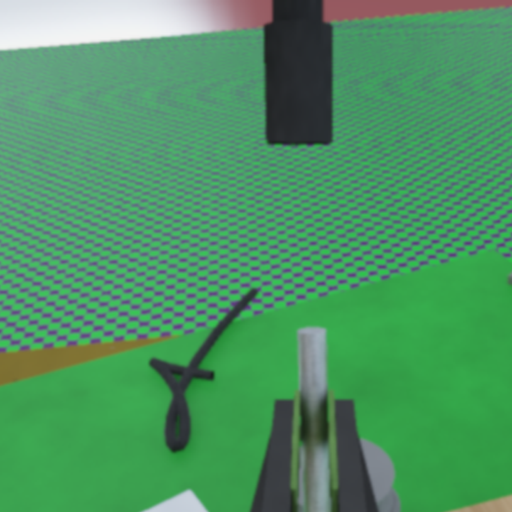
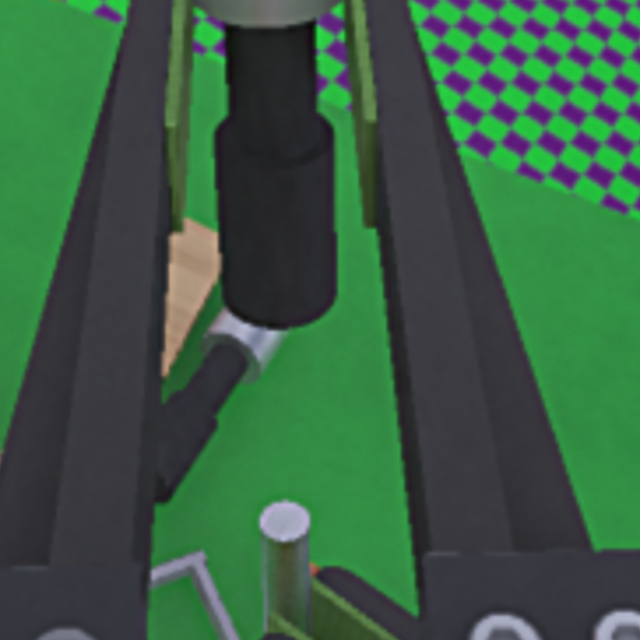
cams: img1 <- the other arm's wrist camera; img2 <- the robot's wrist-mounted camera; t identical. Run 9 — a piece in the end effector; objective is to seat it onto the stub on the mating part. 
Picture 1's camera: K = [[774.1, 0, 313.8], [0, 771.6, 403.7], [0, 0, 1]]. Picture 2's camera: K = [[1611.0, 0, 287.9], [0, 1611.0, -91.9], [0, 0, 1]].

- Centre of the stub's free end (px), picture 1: x=311, y=330
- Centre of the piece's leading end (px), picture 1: x=299, y=144
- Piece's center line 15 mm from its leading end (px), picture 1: x=298, y=71
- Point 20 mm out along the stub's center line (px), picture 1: x=309, y=247
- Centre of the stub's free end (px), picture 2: x=284, y=521
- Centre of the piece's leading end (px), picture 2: x=279, y=293
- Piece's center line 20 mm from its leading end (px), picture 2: x=274, y=163
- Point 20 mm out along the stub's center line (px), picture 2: x=281, y=415
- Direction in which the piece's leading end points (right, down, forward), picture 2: [0.03, 0.90, 0.43]
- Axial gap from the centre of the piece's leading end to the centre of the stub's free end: 43.1 mm
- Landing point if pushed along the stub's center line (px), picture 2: x=286, y=533
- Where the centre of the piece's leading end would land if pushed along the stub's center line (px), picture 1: x=304, y=332
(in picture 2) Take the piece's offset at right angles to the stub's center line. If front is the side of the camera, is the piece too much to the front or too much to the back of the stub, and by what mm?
Too much to the front, 2.2 mm.
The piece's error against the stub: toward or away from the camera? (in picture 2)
Toward
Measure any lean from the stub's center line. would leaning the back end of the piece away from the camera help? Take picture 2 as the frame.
no
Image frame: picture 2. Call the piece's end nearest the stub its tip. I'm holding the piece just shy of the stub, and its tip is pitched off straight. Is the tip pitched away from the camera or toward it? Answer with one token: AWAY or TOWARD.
TOWARD
